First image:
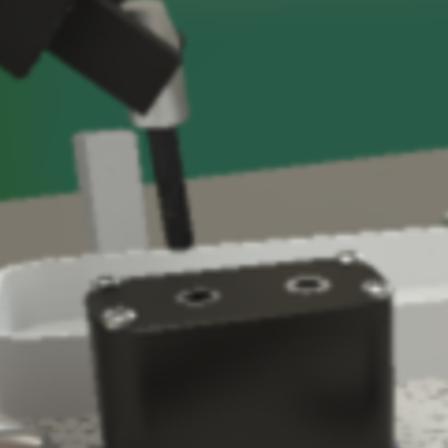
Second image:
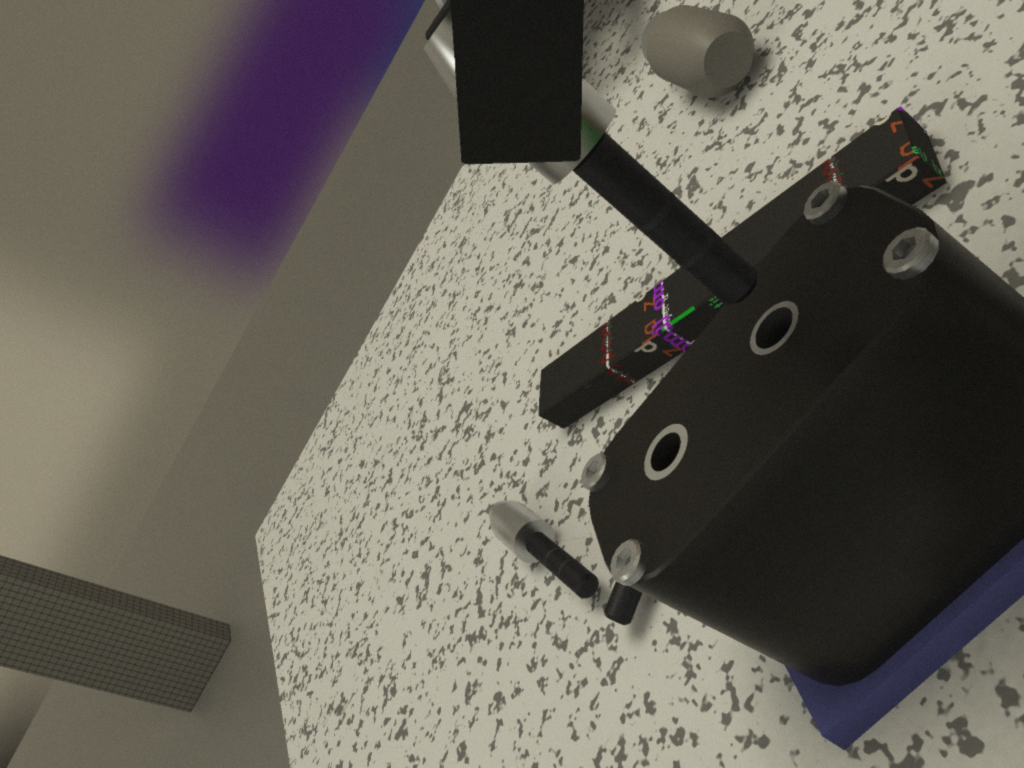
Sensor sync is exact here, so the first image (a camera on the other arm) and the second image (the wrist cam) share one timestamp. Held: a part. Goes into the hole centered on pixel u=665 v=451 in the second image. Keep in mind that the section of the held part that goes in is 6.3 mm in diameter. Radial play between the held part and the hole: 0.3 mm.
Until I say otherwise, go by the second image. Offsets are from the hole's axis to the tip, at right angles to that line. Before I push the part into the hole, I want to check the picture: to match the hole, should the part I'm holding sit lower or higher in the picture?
lower
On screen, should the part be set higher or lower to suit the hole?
lower
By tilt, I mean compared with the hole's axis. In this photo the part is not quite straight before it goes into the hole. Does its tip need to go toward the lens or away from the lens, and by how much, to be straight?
Away from the lens, 6°
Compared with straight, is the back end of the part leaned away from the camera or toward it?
Away from the camera
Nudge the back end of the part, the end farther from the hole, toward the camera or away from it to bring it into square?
Toward the camera
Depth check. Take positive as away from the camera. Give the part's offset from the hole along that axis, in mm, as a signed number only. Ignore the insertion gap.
-9.6
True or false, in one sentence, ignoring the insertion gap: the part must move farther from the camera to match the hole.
True, it must move farther from the camera.
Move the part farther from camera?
Yes
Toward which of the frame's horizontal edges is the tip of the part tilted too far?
Toward the bottom edge
